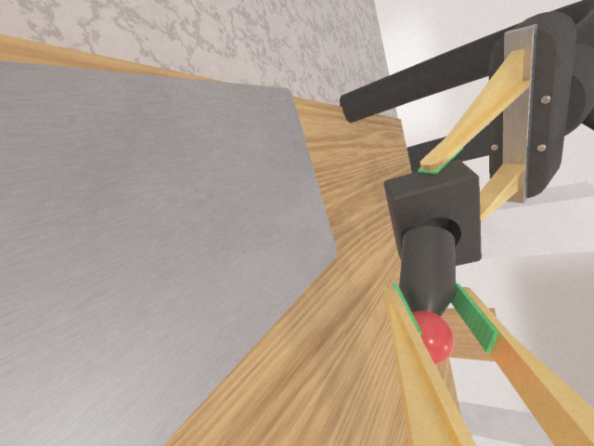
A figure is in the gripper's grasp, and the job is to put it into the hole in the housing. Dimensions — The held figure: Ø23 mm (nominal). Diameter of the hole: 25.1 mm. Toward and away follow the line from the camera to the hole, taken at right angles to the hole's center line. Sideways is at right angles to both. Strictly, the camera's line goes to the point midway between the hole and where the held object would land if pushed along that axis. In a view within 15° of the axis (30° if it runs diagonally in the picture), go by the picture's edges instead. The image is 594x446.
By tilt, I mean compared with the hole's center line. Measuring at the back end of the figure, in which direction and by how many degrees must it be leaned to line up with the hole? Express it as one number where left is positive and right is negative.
-23.2°
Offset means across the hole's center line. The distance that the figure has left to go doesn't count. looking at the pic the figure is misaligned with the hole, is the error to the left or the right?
to the left
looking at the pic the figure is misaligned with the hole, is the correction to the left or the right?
to the right
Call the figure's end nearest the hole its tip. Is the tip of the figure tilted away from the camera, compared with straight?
No
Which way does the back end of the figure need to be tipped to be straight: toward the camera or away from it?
The back end needs to be tipped toward the camera.
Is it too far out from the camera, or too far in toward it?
Too far in toward the camera, 7 mm.
